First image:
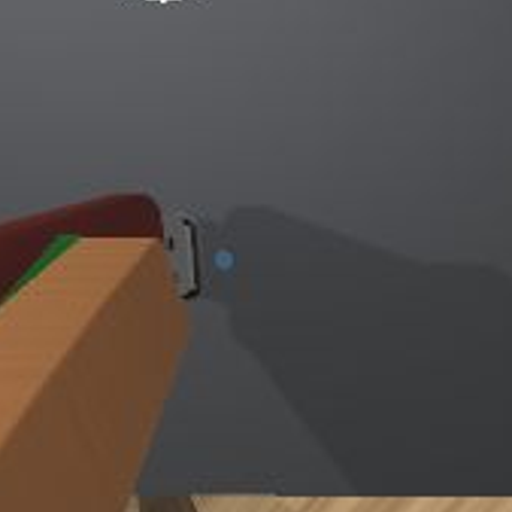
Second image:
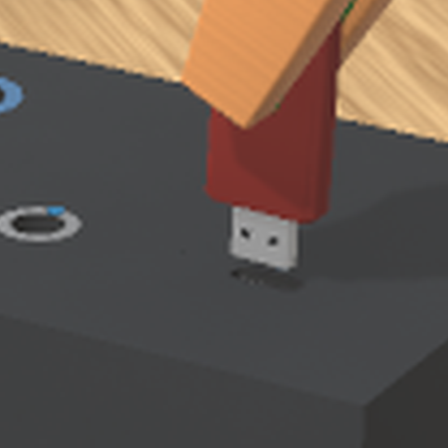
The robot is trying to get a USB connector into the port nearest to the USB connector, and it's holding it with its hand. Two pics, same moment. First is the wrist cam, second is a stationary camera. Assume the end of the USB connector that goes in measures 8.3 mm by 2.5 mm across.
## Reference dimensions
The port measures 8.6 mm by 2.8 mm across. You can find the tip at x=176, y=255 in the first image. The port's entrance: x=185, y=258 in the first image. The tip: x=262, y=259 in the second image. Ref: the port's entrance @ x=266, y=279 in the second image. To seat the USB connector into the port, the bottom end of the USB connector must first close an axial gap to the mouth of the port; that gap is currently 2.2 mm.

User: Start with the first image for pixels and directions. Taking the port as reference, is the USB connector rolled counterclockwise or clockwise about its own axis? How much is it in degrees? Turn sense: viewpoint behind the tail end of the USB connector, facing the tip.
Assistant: 0 degrees
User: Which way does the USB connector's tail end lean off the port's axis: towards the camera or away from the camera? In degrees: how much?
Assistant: Away, 1 degree
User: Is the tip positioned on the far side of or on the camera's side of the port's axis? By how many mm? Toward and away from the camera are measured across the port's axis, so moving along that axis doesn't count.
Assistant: Camera's side, 0.5 mm
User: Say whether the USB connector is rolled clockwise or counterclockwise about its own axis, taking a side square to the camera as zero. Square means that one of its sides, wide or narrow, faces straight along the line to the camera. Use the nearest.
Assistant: Clockwise
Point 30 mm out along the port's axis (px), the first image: x=1, y=319
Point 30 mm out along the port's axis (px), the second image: x=275, y=37
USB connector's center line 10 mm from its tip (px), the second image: x=268, y=180
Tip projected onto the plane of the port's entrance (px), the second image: x=262, y=277
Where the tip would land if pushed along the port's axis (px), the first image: x=187, y=252
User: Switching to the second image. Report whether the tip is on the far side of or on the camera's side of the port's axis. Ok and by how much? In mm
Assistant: Far side, 0.6 mm
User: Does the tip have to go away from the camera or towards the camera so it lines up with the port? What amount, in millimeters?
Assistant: Towards, 0.6 mm
